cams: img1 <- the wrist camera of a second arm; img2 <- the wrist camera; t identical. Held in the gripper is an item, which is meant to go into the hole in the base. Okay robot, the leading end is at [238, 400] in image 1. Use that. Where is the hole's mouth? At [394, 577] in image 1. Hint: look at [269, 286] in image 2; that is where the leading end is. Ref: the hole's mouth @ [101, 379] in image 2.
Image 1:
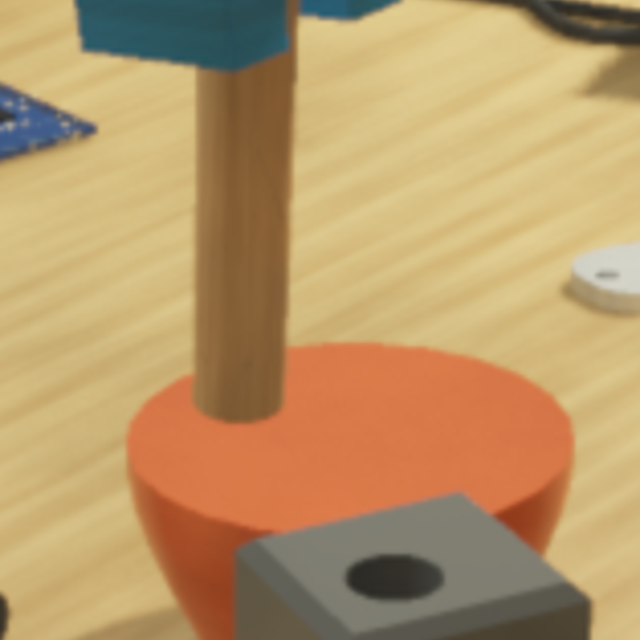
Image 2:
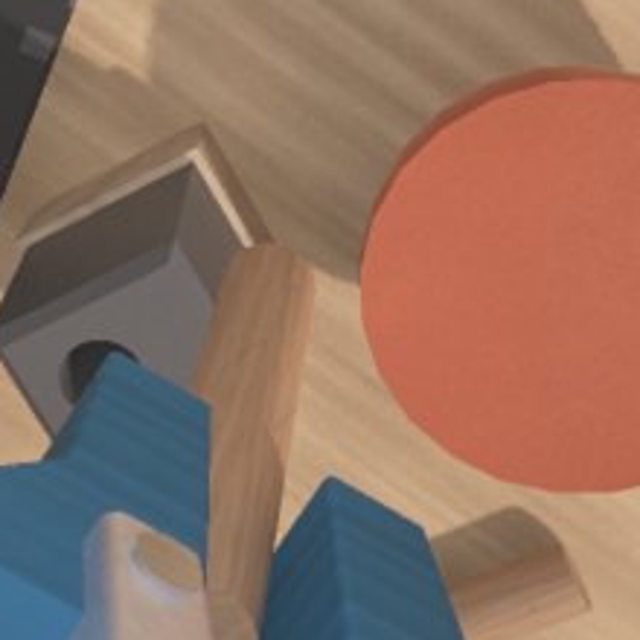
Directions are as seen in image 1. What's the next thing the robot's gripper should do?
Tilt the item's rear end 2° left and 5° to the far side, pivoting on its leading end. Move the item 16.5 mm right and 21.5 mm to the near side. Then guide it straight in.

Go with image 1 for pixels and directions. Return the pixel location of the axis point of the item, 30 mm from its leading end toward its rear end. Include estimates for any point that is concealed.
[244, 144]

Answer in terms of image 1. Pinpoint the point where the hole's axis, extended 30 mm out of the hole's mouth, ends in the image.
[398, 308]

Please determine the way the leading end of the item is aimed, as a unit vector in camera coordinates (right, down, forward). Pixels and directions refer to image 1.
[0.02, 0.79, 0.61]

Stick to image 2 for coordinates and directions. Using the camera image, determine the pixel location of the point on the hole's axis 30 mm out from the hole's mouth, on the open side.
[57, 530]

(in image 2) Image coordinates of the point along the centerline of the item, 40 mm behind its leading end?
[215, 516]

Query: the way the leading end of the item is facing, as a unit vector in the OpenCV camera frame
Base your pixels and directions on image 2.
[0.16, -0.26, 0.95]

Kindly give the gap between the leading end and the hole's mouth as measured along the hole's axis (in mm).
10.5 mm

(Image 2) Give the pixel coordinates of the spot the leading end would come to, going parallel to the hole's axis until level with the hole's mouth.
[272, 246]

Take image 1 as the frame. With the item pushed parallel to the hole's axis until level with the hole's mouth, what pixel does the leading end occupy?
[240, 487]

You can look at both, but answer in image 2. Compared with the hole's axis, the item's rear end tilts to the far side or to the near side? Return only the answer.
far side

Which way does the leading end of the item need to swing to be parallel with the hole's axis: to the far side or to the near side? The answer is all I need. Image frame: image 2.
far side

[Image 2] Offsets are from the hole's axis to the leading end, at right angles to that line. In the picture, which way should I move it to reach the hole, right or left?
left

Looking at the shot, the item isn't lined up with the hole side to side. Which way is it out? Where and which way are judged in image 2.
Right
